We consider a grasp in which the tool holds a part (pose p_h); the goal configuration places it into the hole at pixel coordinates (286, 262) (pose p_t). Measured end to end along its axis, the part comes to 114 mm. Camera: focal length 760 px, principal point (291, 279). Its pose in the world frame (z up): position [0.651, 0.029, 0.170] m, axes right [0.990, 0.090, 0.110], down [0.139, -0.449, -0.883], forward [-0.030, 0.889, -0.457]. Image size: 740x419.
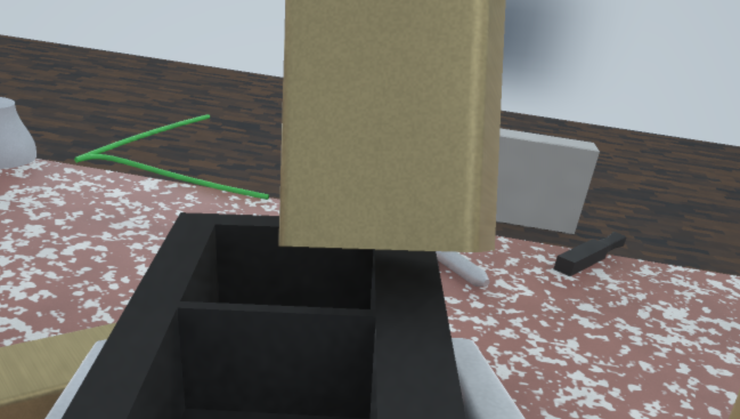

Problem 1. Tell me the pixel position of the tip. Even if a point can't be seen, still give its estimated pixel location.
(393, 248)
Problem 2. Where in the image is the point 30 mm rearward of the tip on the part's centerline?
(399, 60)
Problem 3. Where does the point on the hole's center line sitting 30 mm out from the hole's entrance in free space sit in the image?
(285, 96)
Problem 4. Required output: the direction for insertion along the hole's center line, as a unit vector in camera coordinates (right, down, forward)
[0.00, 0.89, 0.46]
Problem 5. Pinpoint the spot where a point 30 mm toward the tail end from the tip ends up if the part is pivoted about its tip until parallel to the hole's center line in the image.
(405, 59)
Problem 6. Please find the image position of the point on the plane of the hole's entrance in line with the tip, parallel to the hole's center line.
(390, 291)
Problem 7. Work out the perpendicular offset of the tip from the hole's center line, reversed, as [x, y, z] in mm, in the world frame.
[-18.3, 9.4, -2.0]
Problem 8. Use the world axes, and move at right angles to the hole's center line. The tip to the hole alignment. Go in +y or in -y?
+y
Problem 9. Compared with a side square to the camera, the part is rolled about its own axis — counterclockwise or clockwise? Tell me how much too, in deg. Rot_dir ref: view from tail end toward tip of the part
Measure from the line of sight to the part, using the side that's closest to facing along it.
clockwise, 12 degrees
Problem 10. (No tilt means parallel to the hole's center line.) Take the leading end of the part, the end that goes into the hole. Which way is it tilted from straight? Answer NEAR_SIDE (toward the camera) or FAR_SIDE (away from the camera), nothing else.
NEAR_SIDE
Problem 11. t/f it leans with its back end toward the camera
false
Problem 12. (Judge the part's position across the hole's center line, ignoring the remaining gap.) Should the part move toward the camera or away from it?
away
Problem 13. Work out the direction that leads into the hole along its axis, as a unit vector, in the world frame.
[0.11, 0.01, -0.99]
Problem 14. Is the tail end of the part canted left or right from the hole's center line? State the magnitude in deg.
0 degrees
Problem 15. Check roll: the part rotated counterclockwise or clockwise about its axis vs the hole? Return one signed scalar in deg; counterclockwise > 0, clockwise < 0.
-15
